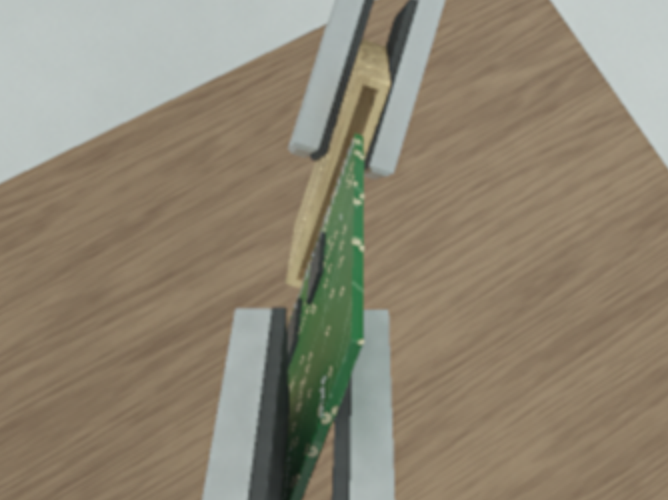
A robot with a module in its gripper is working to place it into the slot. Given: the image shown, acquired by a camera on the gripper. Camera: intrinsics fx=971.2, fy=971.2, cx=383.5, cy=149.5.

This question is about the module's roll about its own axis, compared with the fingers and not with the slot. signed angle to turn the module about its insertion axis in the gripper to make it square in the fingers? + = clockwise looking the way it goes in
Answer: -18°
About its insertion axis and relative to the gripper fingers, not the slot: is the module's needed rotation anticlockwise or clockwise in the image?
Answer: anticlockwise
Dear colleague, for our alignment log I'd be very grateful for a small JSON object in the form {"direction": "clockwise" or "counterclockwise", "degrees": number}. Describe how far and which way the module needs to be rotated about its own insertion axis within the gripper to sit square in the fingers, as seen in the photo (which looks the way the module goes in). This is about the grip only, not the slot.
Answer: {"direction": "counterclockwise", "degrees": 18}
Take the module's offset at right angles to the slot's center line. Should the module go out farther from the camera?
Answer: No
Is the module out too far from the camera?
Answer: Yes
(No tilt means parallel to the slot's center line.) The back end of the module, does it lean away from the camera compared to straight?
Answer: Yes
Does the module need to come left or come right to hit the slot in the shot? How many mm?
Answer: Right, 1.5 mm
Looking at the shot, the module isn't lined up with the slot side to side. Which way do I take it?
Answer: Right
